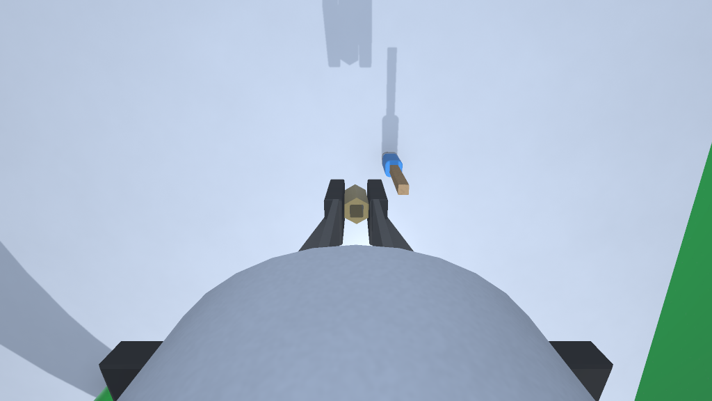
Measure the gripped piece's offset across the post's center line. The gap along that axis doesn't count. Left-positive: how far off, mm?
28 mm
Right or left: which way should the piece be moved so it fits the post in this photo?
right
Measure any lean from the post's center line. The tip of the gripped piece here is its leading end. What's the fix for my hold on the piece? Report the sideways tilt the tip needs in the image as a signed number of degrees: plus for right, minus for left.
2.9°
